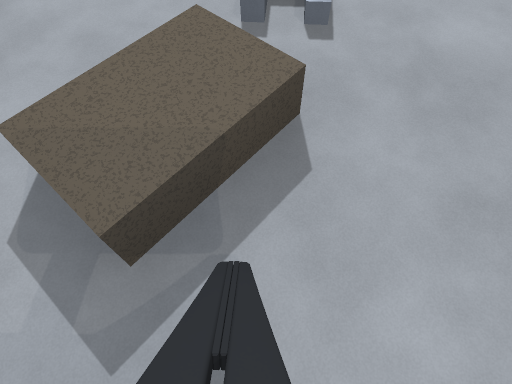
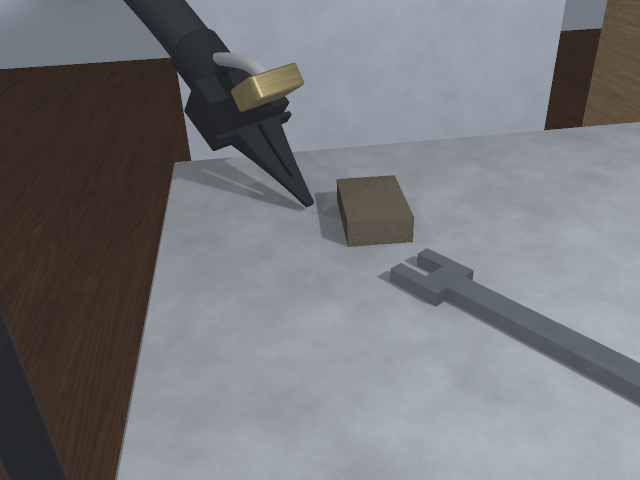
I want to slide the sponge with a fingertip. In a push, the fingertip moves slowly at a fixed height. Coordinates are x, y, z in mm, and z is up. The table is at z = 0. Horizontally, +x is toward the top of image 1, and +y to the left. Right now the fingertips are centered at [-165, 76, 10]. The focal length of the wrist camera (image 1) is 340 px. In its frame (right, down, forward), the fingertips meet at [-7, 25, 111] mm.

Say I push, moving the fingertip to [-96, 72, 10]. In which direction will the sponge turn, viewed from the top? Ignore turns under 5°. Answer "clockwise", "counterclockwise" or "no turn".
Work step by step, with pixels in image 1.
The push goes from [234, 267] to [247, 110].
In image 1, it goes mostly up.
The center of mass is at [167, 119]. Projected to the push's height, it's at [169, 126].
The push's line passes right of the center of mass.
Pushing up, right of the center of mass, turns it counterclockwise.
Answer: counterclockwise

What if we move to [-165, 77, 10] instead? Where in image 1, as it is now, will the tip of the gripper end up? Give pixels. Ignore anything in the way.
[231, 267]

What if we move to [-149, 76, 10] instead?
[235, 224]
